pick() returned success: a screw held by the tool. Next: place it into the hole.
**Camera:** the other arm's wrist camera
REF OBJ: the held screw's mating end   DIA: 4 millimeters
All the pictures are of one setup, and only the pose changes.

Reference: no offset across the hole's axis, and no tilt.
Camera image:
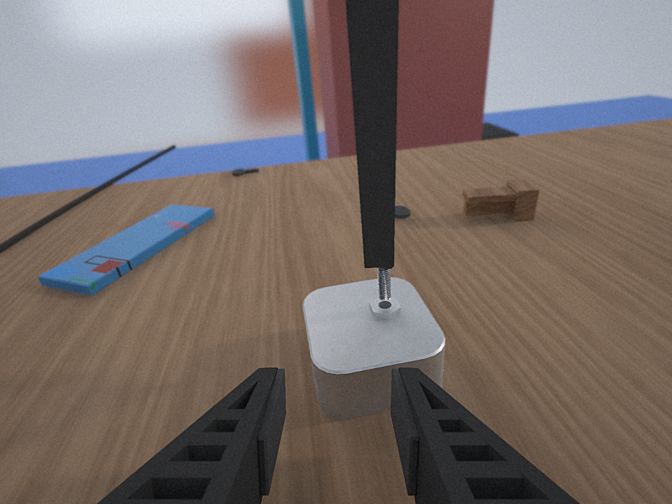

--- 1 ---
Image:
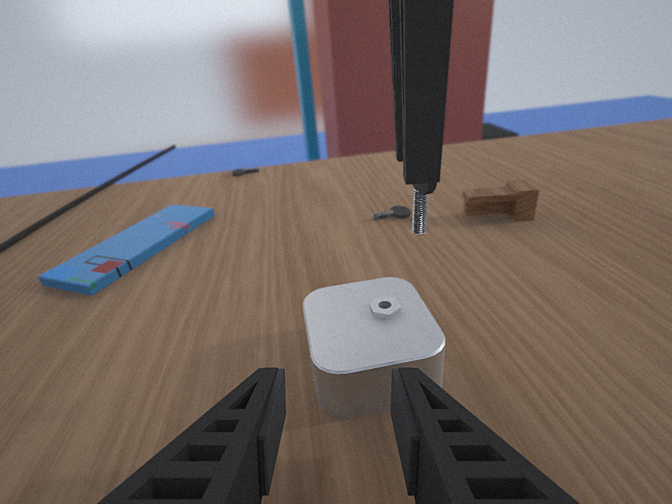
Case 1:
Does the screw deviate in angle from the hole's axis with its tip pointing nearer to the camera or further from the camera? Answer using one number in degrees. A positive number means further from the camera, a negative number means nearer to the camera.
1
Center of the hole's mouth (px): [384, 304]
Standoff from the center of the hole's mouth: 2.56 cm

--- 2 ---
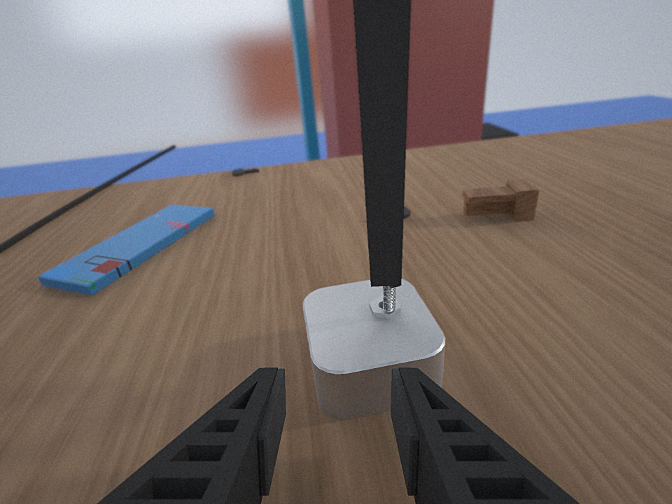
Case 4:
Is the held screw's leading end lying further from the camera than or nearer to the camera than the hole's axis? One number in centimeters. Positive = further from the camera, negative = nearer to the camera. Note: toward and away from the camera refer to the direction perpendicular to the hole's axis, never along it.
-0.22
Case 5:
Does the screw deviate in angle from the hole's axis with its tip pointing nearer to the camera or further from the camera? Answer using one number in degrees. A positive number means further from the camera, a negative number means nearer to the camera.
9
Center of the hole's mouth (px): [384, 304]
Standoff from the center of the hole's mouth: 0.04 cm

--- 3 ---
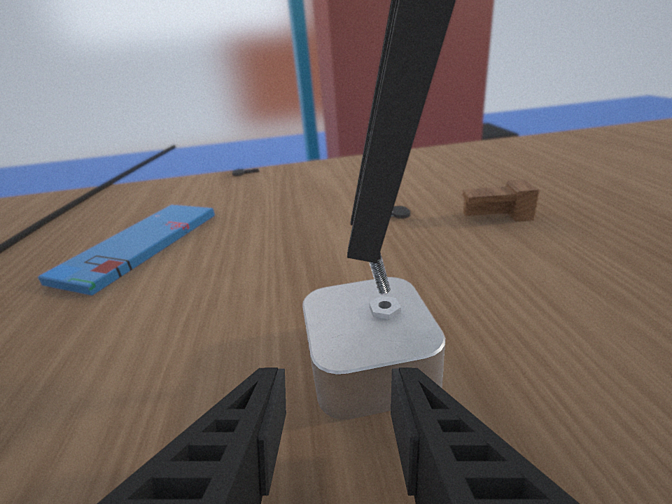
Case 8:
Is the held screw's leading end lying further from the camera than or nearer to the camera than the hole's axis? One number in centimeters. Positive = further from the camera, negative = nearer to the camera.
-0.32
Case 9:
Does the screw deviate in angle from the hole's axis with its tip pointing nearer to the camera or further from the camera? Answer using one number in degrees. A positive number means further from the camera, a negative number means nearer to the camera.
-1
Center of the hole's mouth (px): [384, 304]
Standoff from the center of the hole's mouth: 0.75 cm

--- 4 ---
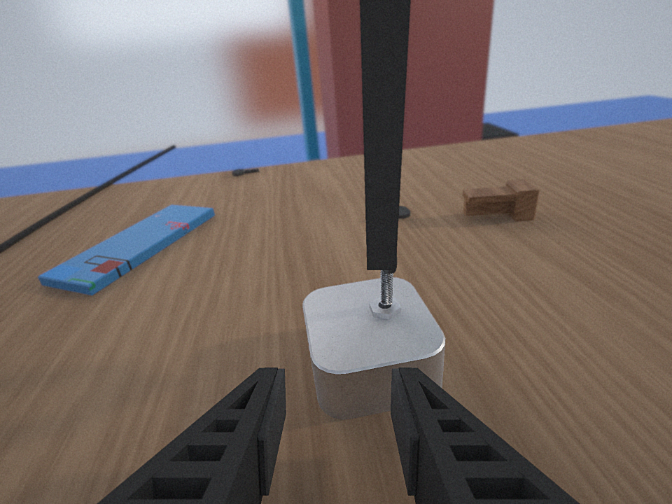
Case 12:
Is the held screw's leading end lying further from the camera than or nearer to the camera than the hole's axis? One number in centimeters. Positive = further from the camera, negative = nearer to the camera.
0.11
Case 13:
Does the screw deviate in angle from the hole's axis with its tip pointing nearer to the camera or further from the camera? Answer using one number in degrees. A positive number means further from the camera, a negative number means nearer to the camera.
-2
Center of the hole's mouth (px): [384, 304]
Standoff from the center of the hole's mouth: 0.03 cm

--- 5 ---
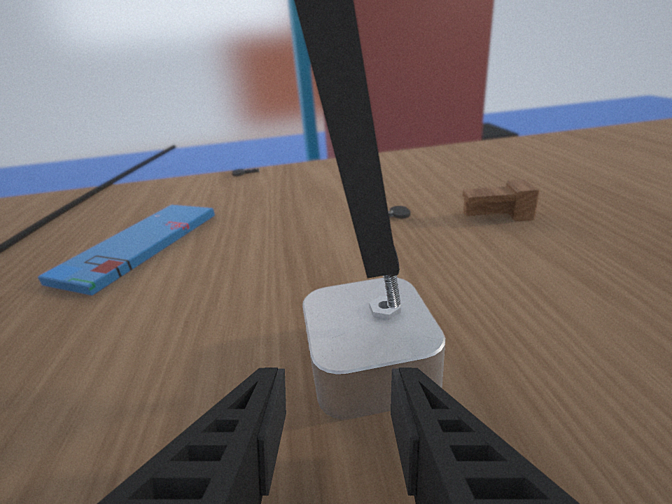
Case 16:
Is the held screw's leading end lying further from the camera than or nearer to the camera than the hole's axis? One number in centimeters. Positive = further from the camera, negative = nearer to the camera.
-0.68
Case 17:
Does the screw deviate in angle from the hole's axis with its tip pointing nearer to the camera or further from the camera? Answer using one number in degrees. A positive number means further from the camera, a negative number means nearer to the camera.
1
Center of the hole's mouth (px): [384, 304]
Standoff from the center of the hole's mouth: 0.51 cm

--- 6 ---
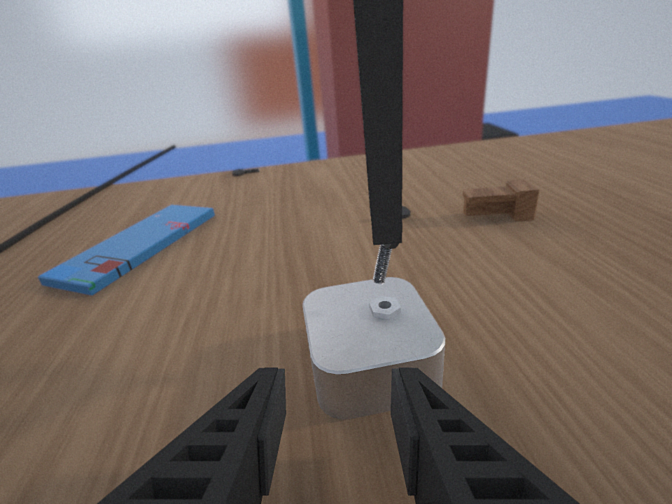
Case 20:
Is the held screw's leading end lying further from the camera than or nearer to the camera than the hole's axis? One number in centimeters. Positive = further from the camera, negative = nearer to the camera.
0.28
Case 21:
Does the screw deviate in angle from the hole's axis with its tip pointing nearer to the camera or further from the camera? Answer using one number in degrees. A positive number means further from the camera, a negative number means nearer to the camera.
-9
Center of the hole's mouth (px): [384, 304]
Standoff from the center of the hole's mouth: 0.70 cm

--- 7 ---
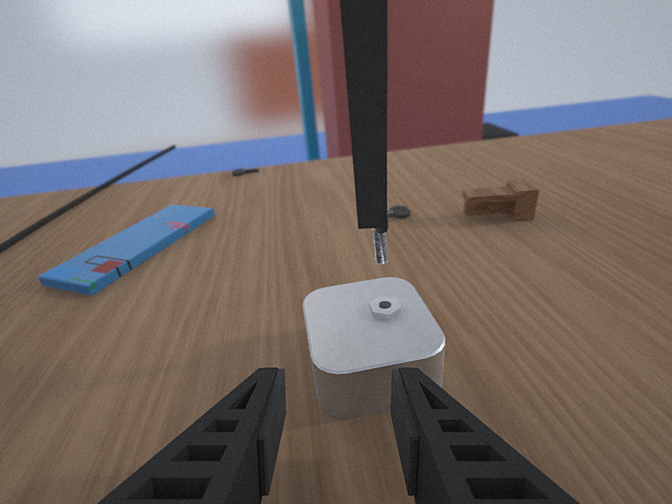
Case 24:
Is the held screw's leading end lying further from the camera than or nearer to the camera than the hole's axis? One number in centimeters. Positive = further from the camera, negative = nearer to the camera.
0.83
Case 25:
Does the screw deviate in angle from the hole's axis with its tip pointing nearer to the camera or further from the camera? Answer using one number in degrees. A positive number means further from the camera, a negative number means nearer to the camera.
4
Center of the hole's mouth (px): [384, 304]
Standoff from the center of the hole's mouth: 1.13 cm
